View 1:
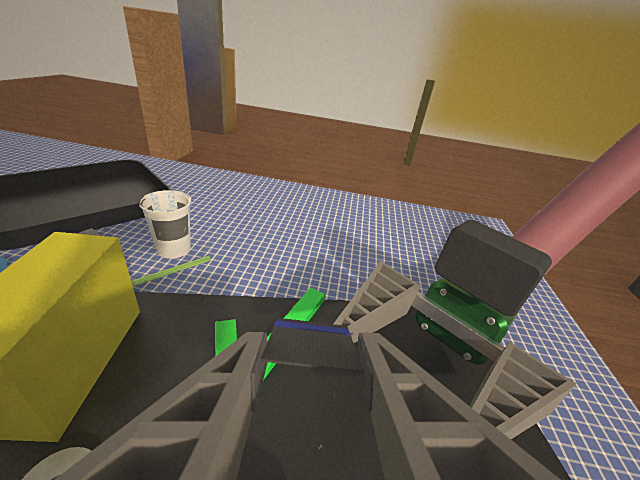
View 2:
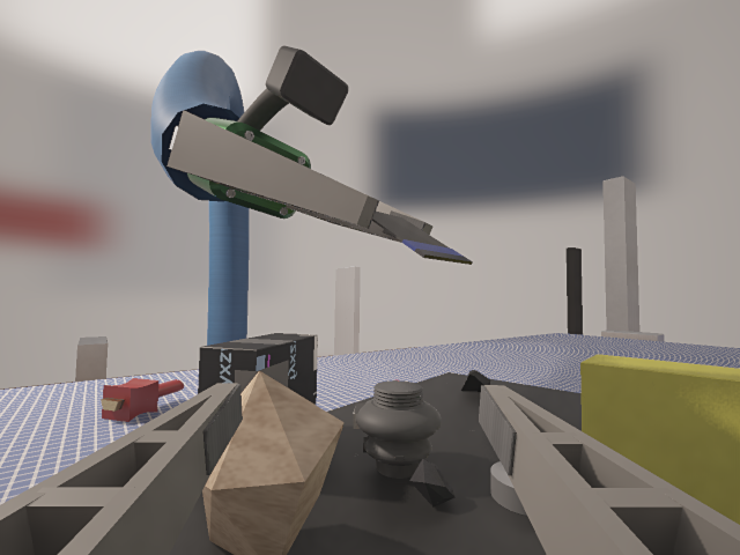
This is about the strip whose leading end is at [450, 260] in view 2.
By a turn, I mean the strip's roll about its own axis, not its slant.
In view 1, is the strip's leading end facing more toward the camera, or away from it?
Away
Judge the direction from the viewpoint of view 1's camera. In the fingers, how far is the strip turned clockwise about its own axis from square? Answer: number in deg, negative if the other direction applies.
7
